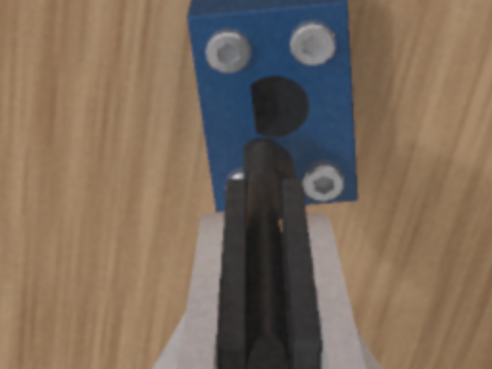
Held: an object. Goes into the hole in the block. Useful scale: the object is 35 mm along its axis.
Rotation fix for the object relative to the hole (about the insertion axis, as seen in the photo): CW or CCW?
CCW

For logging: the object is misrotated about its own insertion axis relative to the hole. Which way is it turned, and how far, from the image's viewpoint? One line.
clockwise 6 degrees

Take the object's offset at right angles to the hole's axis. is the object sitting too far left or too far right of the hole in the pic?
too far left

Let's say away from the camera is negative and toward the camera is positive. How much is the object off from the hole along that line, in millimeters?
-5.7 mm

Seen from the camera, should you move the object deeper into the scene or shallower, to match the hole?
Shallower
